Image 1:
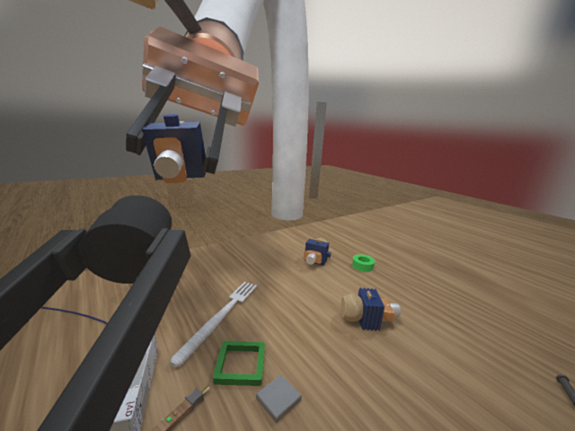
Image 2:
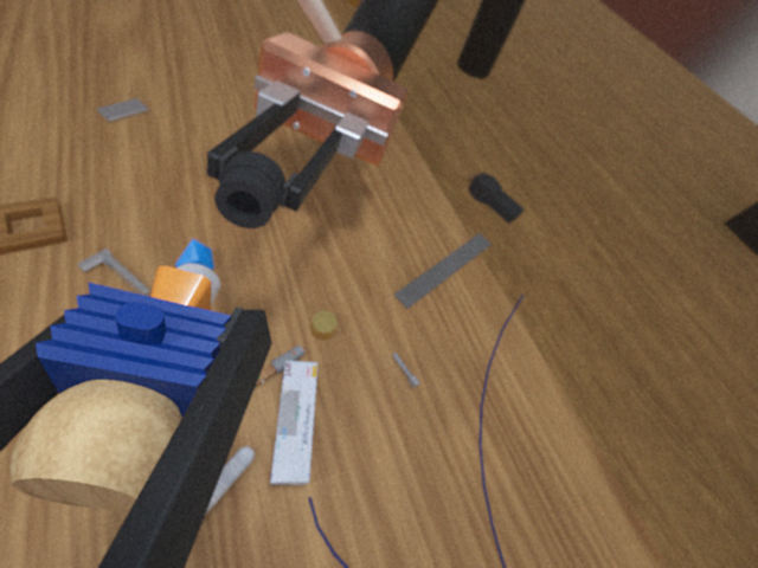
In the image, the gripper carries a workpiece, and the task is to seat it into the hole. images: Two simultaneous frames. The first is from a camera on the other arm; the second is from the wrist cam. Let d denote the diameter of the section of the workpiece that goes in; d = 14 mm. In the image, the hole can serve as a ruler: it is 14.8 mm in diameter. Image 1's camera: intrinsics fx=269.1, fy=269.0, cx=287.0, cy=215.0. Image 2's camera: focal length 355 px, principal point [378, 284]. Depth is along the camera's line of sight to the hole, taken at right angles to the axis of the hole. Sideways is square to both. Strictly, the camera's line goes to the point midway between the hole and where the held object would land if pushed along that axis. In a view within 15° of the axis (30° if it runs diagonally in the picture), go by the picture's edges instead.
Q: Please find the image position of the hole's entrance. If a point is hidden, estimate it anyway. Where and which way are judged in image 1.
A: [141, 220]
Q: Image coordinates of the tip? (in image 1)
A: [166, 167]
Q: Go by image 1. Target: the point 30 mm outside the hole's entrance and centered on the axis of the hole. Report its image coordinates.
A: [157, 190]
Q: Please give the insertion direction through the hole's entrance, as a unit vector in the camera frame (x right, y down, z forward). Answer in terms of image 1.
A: [0.17, 0.52, -0.84]
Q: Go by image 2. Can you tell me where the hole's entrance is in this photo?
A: [243, 205]
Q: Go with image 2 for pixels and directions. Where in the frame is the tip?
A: [198, 278]
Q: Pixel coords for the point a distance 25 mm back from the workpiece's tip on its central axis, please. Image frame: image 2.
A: [164, 341]
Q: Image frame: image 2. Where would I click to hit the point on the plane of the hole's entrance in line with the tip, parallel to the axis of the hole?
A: [240, 196]
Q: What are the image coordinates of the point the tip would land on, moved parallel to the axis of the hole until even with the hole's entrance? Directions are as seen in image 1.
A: [142, 211]
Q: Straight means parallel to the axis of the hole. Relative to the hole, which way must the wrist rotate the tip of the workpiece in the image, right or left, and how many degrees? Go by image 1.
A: Right, 2 degrees
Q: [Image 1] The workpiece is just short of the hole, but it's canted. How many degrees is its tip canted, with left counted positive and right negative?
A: +2°
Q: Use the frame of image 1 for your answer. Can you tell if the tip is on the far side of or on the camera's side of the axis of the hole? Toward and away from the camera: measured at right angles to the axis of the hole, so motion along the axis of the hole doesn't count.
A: Camera's side
